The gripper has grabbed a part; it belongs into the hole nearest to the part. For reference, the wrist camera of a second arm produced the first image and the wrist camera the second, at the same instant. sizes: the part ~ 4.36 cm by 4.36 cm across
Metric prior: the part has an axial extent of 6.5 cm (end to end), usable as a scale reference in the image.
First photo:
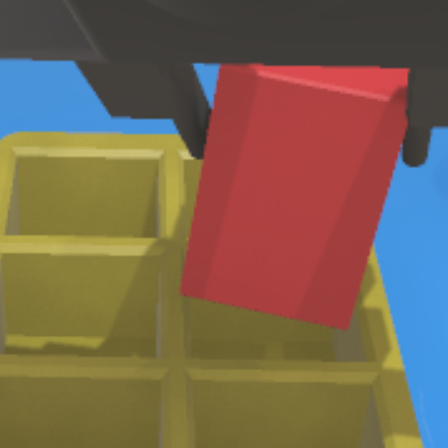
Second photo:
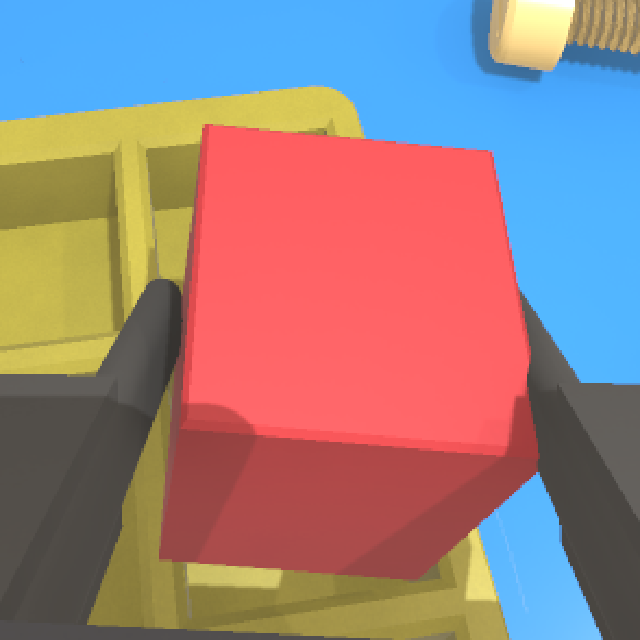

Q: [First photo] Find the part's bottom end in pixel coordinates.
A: (271, 266)
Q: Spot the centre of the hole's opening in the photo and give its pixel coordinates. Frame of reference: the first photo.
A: (273, 301)
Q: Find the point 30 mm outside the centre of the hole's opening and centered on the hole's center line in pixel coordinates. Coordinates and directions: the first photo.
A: (284, 208)
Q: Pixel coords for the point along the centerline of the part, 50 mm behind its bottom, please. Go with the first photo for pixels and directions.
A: (310, 99)
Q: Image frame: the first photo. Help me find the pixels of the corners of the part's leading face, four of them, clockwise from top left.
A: (206, 209), (352, 240), (343, 329), (182, 295)
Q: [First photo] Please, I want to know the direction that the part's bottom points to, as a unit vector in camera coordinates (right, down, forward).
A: [-0.12, 0.77, 0.63]
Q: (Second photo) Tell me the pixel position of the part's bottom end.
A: (287, 435)
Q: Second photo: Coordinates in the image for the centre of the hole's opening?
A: (293, 458)
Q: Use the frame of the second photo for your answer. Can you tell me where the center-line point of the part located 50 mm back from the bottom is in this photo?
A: (337, 317)
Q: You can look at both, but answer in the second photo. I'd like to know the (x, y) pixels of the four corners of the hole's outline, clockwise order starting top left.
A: (164, 358), (379, 329), (443, 576), (188, 617)
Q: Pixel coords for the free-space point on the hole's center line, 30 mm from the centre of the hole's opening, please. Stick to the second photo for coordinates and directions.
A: (302, 404)
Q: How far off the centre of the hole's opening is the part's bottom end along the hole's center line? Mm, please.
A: 10.8 mm
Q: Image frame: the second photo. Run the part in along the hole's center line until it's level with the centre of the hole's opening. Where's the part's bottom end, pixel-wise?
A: (284, 453)
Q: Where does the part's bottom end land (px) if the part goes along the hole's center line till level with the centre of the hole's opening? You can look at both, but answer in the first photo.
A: (267, 298)
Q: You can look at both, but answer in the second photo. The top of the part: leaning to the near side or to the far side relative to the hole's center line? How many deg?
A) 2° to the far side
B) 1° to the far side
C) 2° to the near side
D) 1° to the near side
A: A
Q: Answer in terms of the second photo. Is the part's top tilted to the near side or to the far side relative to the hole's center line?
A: far side
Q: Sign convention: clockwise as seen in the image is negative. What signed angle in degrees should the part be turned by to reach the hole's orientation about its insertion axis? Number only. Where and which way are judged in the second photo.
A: 11
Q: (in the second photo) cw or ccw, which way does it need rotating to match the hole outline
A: ccw
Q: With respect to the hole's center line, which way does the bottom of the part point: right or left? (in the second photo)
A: left
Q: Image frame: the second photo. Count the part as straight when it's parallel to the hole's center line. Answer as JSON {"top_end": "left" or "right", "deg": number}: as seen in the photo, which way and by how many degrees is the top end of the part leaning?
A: {"top_end": "right", "deg": 5}
